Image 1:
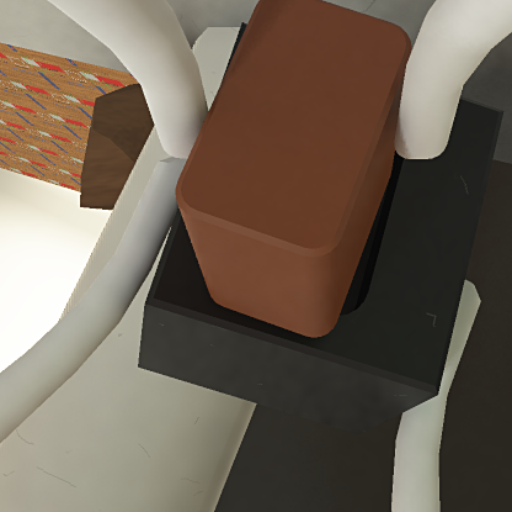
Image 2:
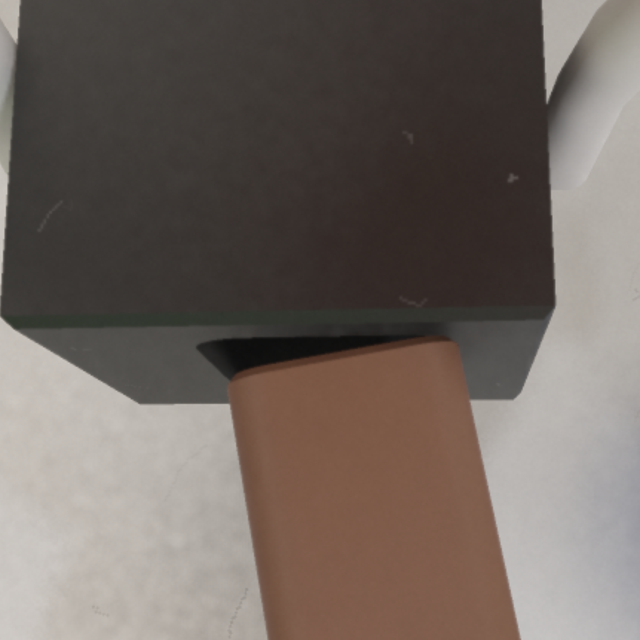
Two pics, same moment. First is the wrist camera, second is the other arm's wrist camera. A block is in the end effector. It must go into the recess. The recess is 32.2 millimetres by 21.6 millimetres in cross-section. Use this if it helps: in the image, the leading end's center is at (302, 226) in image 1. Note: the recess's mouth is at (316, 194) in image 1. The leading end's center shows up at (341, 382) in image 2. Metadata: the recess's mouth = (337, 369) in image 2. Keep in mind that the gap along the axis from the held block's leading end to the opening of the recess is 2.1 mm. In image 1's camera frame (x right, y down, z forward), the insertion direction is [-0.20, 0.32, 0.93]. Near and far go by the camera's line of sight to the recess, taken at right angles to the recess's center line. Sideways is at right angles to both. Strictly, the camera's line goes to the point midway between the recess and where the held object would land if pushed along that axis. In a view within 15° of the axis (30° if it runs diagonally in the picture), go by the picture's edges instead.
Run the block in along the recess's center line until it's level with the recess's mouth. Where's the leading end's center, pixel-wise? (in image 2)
(340, 358)
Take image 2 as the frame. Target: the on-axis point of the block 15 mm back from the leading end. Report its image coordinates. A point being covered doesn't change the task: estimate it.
(374, 559)
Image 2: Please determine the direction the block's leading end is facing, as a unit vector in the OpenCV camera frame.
[-0.18, -0.95, 0.27]
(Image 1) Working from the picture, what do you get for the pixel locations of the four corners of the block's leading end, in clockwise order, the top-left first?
(280, 122), (391, 159), (325, 339), (207, 297)
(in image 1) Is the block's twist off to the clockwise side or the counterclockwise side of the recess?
clockwise
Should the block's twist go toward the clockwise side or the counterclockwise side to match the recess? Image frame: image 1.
counterclockwise
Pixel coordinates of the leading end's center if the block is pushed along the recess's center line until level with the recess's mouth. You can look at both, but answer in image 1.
(299, 230)
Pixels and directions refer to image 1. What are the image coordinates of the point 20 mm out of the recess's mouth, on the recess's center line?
(343, 145)
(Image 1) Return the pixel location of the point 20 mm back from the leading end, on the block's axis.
(299, 171)
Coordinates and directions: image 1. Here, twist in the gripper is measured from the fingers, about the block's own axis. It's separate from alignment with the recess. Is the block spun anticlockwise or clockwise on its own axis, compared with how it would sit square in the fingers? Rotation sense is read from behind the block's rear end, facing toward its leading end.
Clockwise
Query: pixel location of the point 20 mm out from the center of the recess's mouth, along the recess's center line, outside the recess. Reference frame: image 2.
(337, 598)
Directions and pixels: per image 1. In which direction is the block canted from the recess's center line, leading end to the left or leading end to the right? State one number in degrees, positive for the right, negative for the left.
+10
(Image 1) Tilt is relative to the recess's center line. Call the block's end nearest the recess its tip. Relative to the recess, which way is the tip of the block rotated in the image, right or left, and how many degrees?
Right, 10 degrees
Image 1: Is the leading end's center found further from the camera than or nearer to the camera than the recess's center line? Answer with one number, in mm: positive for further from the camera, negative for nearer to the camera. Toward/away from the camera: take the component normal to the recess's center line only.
-5.8
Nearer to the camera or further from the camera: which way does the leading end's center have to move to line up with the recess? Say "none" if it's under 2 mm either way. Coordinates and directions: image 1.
Further
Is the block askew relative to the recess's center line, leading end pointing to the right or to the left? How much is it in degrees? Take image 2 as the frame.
Left, 10°
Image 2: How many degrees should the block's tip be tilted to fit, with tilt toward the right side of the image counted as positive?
10°
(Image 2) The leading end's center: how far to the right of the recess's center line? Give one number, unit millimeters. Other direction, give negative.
+0.3
